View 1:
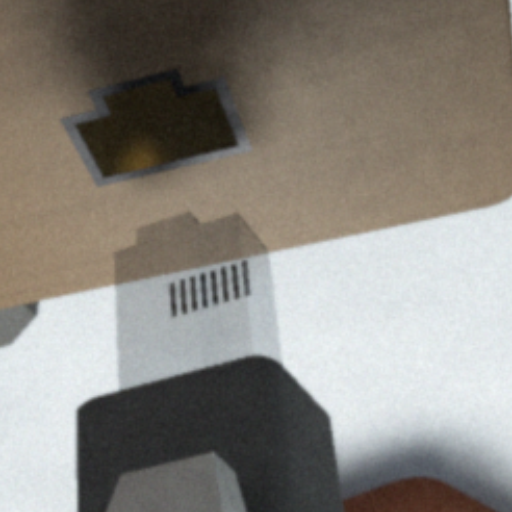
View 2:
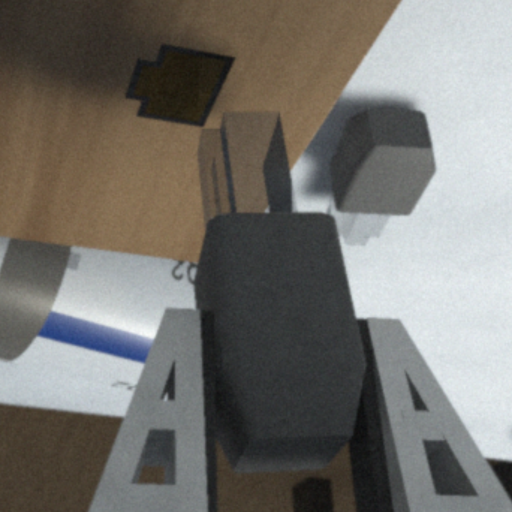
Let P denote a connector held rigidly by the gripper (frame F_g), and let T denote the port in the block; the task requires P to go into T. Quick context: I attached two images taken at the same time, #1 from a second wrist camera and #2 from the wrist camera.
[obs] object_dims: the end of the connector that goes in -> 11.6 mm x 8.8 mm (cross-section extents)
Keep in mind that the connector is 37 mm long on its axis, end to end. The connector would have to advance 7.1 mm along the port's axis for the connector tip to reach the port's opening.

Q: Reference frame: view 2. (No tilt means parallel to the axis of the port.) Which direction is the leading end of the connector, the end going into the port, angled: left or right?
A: left

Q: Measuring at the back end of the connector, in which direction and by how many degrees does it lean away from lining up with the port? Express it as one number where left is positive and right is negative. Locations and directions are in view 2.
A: -4.3°

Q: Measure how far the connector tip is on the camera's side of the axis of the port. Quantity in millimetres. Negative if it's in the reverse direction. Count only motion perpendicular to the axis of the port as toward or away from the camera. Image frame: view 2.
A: -1.8

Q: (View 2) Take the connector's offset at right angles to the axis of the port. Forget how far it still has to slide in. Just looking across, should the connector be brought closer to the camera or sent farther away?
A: closer

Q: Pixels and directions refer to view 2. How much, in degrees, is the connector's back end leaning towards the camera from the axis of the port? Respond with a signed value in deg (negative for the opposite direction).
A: -1.6

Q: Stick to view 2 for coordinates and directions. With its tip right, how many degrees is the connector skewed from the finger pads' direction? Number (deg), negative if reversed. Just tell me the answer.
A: -4.6

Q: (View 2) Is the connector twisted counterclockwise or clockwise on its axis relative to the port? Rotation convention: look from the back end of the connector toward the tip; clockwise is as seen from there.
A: counterclockwise

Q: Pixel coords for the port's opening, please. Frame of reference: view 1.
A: (157, 134)

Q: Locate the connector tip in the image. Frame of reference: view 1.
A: (191, 249)

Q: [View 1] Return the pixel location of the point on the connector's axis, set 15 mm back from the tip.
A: (203, 408)

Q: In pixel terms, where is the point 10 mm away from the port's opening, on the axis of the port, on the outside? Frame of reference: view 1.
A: (160, 226)

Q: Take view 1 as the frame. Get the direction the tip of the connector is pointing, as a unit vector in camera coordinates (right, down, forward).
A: [-0.01, -0.84, 0.54]

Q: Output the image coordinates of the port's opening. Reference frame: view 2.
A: (183, 88)

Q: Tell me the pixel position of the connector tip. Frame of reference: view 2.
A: (243, 139)

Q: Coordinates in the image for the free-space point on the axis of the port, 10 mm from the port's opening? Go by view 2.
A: (183, 151)

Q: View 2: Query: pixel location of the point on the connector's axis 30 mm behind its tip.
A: (279, 381)

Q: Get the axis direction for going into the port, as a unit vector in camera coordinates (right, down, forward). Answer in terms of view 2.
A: [0.01, -0.79, 0.61]

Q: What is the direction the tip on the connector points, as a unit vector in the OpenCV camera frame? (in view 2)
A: [-0.06, -0.81, 0.59]

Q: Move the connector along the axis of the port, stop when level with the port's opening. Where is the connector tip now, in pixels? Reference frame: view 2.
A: (241, 95)

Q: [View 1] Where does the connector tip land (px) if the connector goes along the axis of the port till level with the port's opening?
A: (187, 187)
